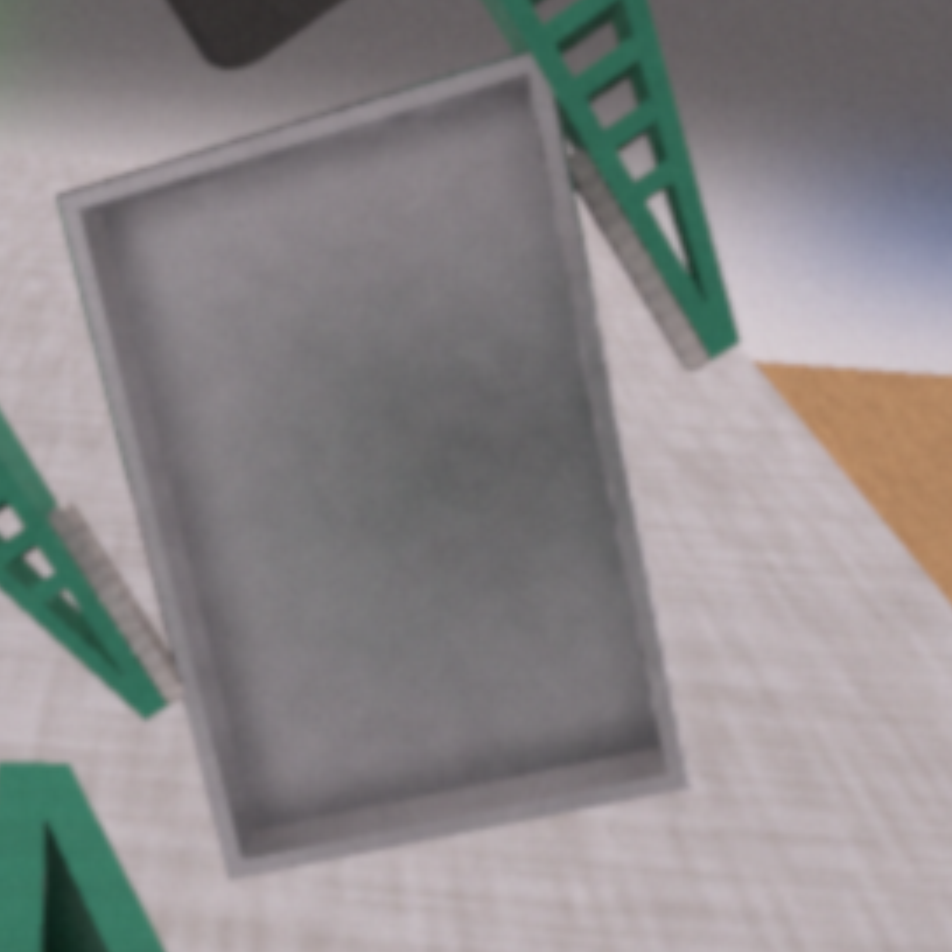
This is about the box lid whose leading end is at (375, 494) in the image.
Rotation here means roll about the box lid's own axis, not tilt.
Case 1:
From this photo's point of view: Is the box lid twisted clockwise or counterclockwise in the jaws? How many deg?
19.2 degrees clockwise
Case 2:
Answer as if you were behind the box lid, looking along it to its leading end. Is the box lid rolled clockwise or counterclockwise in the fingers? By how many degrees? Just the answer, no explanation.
19.2 degrees counterclockwise
